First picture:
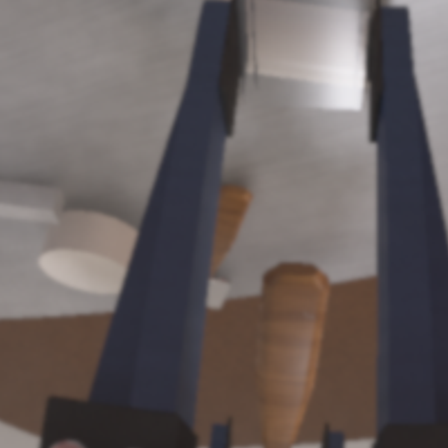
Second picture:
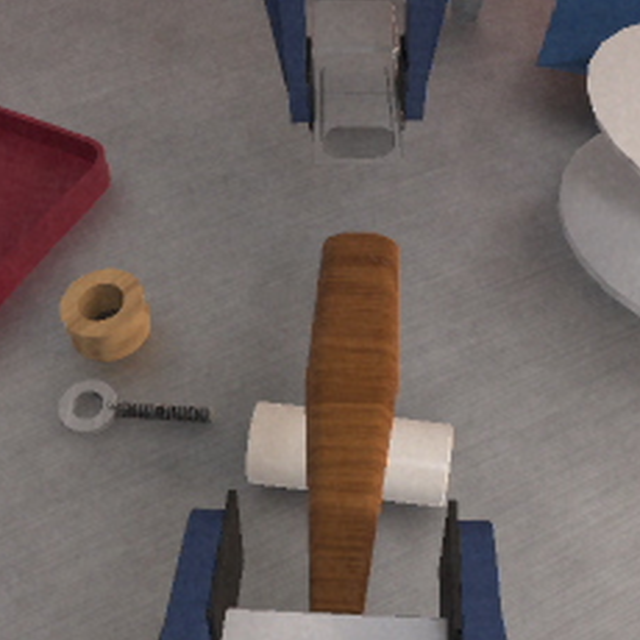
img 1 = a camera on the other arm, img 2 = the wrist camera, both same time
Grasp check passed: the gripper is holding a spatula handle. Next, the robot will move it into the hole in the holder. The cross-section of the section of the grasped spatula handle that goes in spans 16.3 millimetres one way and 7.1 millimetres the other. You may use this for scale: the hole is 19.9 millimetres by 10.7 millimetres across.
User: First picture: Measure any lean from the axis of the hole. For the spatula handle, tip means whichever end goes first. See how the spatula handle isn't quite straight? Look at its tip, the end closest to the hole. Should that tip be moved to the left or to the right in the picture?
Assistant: Left
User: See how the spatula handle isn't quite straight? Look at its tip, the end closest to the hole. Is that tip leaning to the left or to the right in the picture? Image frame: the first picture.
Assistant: Right
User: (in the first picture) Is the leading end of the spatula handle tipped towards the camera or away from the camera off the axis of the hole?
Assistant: Away
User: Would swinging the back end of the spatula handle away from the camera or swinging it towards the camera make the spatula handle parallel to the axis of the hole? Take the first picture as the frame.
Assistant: Away
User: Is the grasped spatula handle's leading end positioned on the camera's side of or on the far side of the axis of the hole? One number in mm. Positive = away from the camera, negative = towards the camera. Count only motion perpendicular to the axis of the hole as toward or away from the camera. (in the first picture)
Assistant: -11.2
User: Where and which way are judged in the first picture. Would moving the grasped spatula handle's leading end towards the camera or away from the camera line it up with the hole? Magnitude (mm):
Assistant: Away, 11.2 mm
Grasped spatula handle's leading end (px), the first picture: (297, 268)
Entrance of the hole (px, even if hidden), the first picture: (305, 81)
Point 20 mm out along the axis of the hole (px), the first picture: (304, 147)
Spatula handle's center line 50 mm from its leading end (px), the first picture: (284, 383)
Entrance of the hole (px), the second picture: (358, 142)
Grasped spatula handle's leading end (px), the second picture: (360, 240)
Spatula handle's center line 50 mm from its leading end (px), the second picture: (351, 386)
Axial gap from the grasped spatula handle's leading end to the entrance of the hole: 51.9 mm
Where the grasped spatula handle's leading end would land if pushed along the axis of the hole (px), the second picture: (354, 108)
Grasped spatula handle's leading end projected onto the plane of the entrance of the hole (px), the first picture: (297, 123)
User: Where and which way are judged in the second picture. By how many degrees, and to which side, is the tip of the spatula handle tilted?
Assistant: 3° to the right
